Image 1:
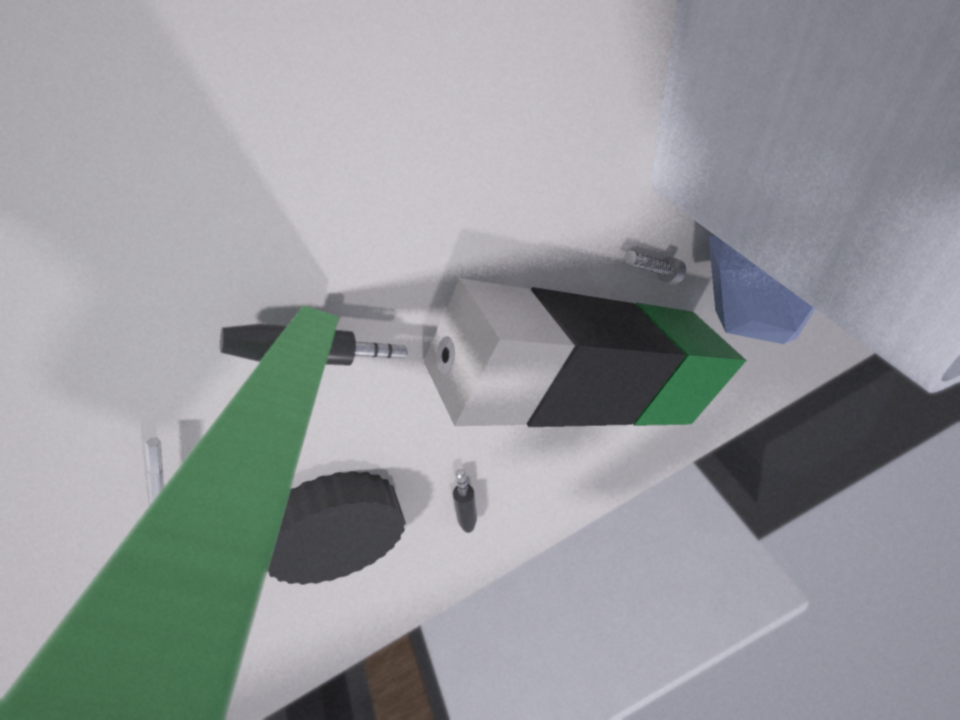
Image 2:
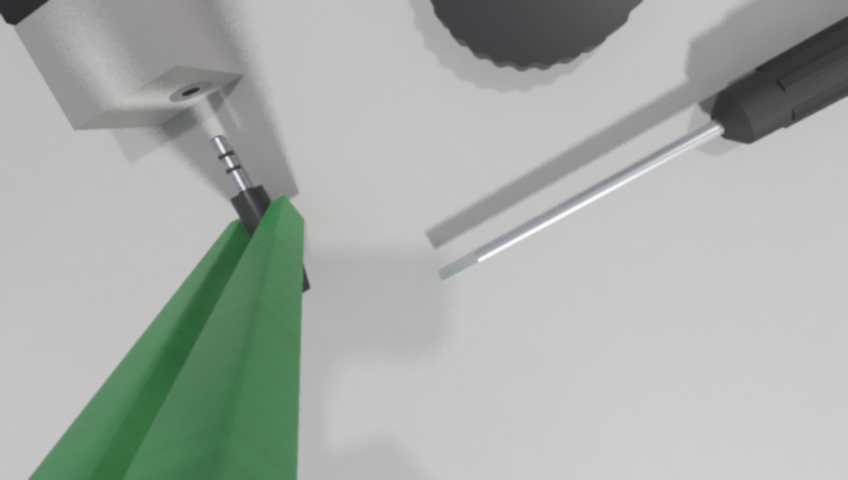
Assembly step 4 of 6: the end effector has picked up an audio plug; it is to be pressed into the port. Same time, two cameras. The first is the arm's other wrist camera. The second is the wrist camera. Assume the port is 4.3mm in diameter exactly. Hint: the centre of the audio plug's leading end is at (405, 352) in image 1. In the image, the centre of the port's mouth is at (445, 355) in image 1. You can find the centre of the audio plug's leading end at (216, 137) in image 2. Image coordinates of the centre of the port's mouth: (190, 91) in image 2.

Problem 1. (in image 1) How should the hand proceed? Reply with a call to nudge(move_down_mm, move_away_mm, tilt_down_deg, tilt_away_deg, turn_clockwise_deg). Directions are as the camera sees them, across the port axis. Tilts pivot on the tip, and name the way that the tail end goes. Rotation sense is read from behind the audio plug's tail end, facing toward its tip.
nudge(0.2, -0.2, 0, 0, 0)
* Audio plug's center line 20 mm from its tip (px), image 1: (324, 346)
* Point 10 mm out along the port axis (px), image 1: (410, 353)
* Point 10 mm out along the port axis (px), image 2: (212, 132)
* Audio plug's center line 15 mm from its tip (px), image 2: (248, 196)
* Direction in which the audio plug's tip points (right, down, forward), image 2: [-0.44, -0.89, -0.15]
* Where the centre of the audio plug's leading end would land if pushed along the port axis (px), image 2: (191, 91)
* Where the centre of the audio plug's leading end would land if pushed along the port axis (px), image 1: (445, 354)
